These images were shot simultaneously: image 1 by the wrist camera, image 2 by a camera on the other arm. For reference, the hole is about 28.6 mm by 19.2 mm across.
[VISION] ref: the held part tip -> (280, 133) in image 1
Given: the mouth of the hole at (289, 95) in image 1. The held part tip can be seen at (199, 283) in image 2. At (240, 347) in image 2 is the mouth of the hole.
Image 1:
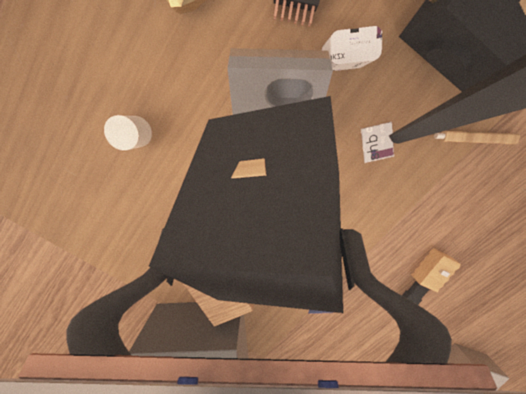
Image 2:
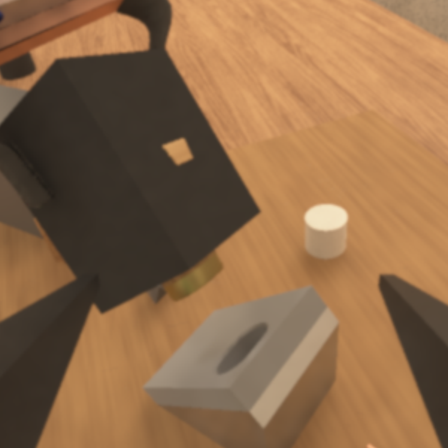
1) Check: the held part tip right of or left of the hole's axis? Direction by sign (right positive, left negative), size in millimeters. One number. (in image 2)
3.5
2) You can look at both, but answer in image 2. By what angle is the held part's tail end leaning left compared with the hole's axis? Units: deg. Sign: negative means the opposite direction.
-7
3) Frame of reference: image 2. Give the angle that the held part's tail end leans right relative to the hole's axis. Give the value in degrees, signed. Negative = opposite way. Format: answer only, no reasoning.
7
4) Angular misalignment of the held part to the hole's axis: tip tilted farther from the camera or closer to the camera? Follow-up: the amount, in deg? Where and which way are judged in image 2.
3° closer
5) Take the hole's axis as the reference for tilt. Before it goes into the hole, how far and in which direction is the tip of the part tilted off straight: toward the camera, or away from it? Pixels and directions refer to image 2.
3° toward the camera
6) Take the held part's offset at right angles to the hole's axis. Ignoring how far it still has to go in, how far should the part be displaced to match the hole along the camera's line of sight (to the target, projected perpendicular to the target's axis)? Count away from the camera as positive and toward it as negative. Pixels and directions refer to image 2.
-5.4 mm
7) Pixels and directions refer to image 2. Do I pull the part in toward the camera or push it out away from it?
Pull it in toward the camera, 5.4 mm.
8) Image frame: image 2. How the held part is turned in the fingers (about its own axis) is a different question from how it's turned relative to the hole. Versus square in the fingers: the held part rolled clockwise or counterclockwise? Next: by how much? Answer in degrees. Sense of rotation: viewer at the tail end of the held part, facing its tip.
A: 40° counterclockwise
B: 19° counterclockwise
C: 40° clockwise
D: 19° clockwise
B
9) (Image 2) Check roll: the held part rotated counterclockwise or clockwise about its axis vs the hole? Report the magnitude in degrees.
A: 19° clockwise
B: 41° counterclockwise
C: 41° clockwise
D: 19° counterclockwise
D
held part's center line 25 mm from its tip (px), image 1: (275, 168)
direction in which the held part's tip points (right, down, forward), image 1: [0.15, -0.83, 0.54]
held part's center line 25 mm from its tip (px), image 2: (165, 230)
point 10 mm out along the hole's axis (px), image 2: (225, 329)
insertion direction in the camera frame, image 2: [0.60, 0.76, 0.24]
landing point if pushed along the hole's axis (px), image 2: (244, 338)
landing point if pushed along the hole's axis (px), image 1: (279, 99)
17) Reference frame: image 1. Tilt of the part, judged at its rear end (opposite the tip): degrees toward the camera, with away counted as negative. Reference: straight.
2°
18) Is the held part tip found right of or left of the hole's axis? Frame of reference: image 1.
left
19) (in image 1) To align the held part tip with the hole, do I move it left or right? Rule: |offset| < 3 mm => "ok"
right
